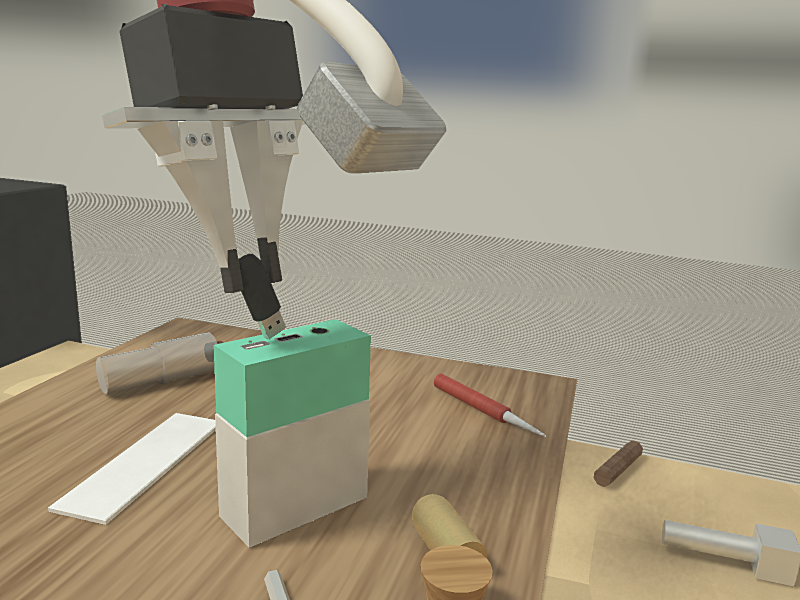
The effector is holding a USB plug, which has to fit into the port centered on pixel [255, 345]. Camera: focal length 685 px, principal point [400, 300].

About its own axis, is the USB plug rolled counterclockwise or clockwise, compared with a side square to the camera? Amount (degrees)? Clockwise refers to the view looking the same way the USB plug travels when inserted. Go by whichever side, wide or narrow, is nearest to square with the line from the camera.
25° counterclockwise
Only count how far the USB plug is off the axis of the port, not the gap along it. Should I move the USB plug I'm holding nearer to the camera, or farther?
I should move it nearer.
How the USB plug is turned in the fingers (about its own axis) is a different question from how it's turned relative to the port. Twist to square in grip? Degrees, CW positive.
-9°
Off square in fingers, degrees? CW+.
+9°
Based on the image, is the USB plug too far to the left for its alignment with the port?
No
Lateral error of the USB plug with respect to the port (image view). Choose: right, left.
Right
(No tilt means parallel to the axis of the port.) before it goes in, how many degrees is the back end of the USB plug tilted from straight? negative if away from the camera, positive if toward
+8°
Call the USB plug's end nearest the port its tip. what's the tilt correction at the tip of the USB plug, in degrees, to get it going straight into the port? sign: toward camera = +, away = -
+8°
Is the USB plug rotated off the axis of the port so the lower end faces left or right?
Right
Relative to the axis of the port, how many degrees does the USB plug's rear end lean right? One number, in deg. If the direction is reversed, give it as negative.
-19
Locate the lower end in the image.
[275, 333]
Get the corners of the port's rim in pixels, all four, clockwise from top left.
[241, 346], [264, 341], [269, 344], [246, 349]
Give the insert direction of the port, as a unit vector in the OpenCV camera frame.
[-0.04, 0.96, 0.29]
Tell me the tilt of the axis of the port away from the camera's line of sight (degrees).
69
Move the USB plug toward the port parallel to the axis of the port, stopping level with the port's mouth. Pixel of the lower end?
[275, 340]
